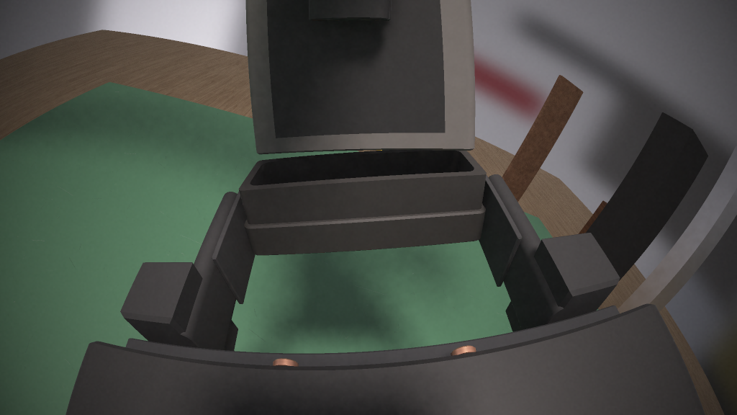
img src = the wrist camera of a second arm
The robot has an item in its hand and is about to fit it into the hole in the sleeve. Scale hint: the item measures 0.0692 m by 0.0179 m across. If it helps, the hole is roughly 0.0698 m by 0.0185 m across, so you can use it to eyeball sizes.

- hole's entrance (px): [361, 164]
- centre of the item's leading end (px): [362, 145]
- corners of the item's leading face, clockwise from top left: [256, 154], [278, 145], [466, 142], [473, 150]
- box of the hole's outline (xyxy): [247, 149, 477, 186]
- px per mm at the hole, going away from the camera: 1.2
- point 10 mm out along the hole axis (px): [359, 134]
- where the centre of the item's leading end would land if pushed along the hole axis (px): [363, 160]

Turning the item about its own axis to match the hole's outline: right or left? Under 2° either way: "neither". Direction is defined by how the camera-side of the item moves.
right

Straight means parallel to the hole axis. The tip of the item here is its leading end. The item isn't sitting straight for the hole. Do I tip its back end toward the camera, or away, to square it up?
Toward

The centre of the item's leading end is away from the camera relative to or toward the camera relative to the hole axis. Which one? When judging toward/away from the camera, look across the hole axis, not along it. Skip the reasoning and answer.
away
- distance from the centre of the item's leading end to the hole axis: 0.34 cm
